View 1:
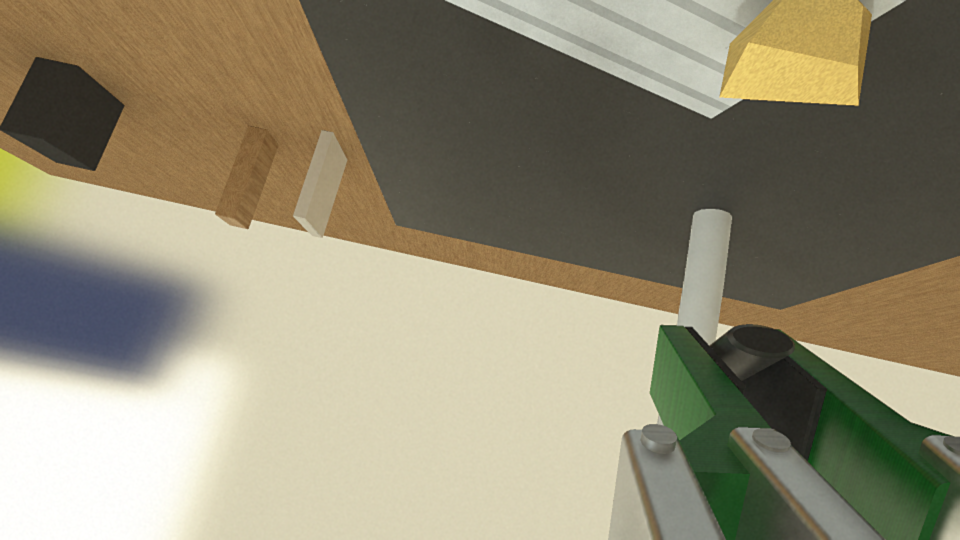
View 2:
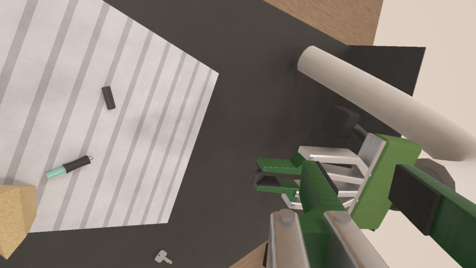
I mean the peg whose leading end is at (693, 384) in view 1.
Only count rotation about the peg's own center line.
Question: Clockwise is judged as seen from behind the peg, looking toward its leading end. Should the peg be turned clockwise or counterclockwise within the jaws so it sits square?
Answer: counterclockwise
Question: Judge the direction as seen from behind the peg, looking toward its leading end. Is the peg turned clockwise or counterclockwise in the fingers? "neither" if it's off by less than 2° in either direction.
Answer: clockwise
